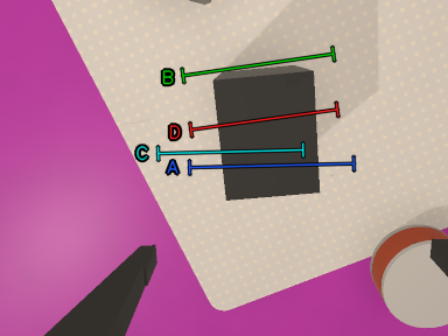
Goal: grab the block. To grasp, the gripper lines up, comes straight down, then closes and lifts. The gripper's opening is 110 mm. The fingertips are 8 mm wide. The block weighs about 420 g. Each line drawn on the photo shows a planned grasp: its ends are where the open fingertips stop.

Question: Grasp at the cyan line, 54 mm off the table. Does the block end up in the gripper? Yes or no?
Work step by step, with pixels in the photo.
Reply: Open fingertips: (158, 153) and (303, 150)
Way in: a finger hits the block at (313, 160).
Answer: No
